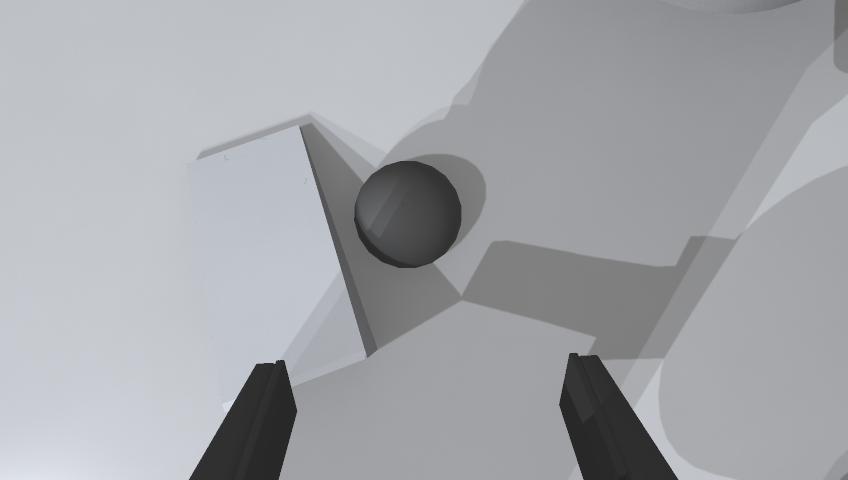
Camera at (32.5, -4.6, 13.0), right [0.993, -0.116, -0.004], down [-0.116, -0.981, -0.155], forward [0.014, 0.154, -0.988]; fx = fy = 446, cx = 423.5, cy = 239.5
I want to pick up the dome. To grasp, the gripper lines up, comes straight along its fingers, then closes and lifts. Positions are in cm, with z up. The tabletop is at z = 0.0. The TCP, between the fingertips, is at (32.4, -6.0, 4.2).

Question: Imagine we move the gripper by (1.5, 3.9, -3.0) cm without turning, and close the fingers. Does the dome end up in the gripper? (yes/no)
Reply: no

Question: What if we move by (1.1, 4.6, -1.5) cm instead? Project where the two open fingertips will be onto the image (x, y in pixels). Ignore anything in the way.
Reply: (343, 173) and (560, 168)

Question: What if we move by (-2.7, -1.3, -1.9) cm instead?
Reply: (203, 443) and (431, 438)

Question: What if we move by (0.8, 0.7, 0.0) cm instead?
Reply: (330, 340) and (598, 334)

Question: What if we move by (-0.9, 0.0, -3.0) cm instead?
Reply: (291, 370) and (492, 365)

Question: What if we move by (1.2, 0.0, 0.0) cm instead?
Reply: (353, 378) and (624, 371)
